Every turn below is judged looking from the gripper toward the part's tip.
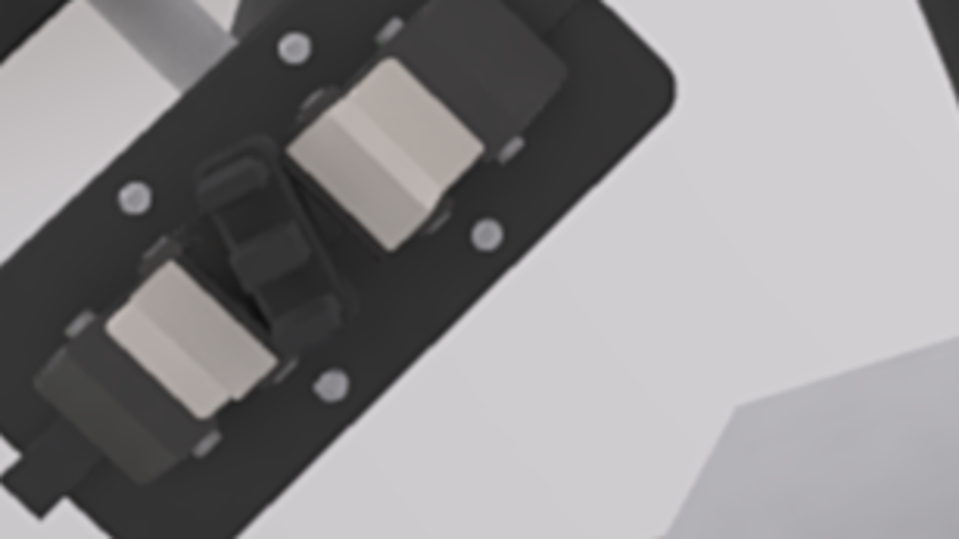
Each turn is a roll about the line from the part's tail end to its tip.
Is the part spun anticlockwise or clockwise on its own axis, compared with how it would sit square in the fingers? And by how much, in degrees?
17 degrees anticlockwise
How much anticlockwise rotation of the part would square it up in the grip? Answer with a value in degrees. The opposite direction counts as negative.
-17
